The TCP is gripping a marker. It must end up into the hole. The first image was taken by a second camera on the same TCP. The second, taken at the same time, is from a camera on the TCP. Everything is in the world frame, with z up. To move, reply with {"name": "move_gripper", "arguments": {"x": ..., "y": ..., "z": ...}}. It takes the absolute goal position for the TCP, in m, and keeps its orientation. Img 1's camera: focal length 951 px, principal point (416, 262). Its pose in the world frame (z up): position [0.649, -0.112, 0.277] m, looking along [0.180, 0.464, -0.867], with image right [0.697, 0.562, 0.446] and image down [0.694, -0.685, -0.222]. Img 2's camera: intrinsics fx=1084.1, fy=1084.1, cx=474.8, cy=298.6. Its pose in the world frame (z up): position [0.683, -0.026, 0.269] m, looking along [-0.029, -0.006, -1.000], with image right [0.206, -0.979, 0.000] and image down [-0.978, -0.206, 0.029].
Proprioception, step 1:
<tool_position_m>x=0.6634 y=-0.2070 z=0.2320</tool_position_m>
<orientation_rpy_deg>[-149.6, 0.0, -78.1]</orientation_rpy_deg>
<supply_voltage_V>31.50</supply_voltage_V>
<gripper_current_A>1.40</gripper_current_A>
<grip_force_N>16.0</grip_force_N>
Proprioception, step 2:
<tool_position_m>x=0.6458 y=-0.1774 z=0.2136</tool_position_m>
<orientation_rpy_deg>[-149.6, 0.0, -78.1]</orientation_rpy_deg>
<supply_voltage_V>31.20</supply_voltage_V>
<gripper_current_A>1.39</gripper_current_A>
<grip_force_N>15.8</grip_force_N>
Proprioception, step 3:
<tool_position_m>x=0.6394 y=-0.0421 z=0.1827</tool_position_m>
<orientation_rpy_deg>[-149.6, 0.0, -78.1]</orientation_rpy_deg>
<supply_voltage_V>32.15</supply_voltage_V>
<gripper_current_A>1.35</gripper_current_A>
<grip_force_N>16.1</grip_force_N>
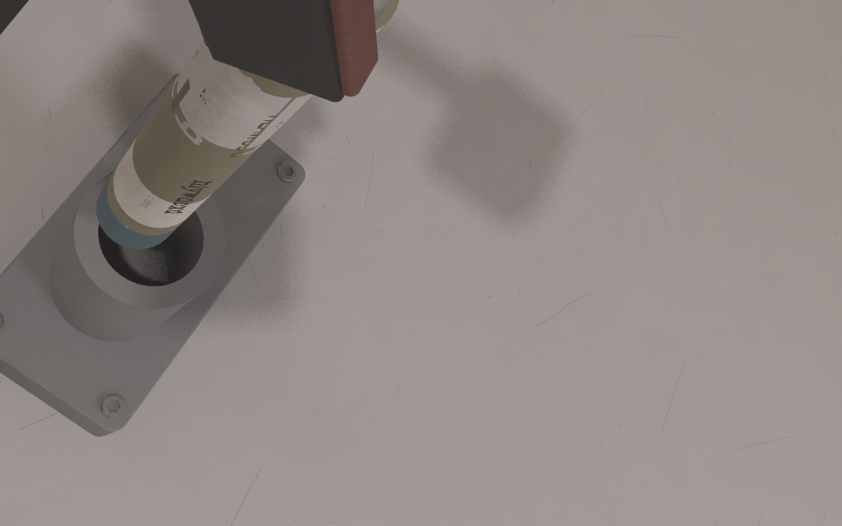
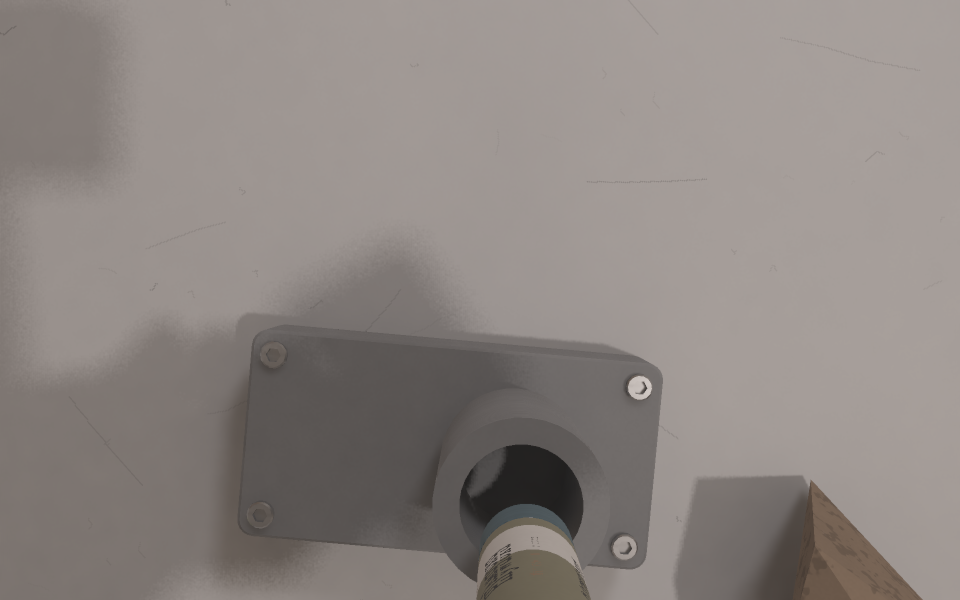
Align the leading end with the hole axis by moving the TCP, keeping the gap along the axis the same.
{"name": "move_gripper", "arguments": {"x": 0.6449, "y": -0.0404, "z": 0.1827}}
